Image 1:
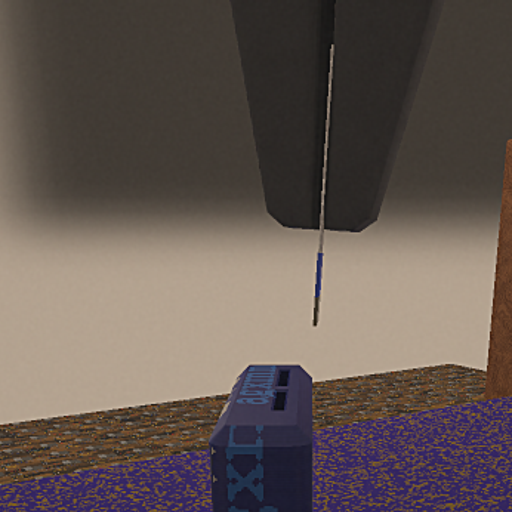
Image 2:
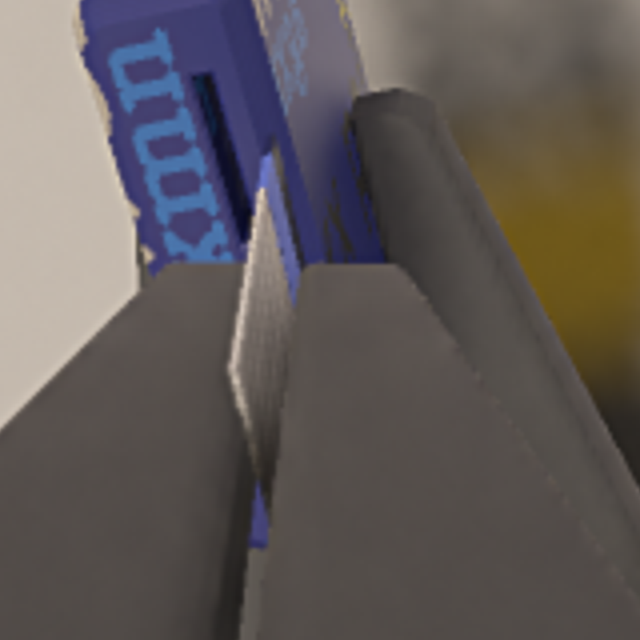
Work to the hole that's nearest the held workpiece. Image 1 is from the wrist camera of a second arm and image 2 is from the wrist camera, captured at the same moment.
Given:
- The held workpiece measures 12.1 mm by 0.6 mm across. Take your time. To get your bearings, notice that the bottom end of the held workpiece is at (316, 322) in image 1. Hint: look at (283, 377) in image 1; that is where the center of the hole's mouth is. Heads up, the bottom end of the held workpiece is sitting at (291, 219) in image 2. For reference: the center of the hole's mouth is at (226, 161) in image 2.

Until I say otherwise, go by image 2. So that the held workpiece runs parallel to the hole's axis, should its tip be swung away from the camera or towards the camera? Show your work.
If it were straight, the held workpiece would be seen about 25° from end-on
It's seen about 22° from end-on
Its rear end leans 25 - 22 = 3° towards the camera, so its tip points away from the camera
Answer: towards
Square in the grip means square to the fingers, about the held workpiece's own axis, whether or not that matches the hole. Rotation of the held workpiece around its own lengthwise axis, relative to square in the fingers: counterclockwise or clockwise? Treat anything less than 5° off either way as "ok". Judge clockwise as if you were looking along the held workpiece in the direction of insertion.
counterclockwise
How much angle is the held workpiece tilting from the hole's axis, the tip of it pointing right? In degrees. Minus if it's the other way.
-2
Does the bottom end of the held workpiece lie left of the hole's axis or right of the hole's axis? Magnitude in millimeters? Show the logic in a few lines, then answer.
Tip at (291, 219), hole at (226, 161)
Gap along the axis ≈ 8.5 mm
Pushed straight in, it lands at (302, 168)
Its miss has a component of 75.5 px right
Scale that way ≈ 14.42 px/mm
Offset = 75.5 / 14.42 = 5.2 mm
Answer: right, 5.2 mm
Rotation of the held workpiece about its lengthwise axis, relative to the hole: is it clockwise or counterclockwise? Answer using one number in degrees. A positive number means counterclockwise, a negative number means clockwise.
-2
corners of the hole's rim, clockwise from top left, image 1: (280, 369), (289, 369), (286, 385), (277, 385)
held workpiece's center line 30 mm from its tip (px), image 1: (330, 98)
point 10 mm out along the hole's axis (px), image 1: (282, 311)
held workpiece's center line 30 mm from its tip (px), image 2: (265, 430)
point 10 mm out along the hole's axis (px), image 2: (207, 221)
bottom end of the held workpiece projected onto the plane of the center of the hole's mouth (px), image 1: (315, 379)
